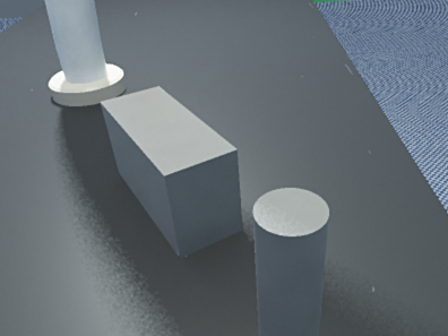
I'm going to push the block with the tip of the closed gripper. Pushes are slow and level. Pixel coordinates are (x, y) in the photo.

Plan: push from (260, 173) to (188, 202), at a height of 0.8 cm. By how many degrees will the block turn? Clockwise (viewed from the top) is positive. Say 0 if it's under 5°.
25

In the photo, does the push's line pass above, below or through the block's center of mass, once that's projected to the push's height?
Below it

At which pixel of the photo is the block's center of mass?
(168, 162)

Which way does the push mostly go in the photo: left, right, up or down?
left
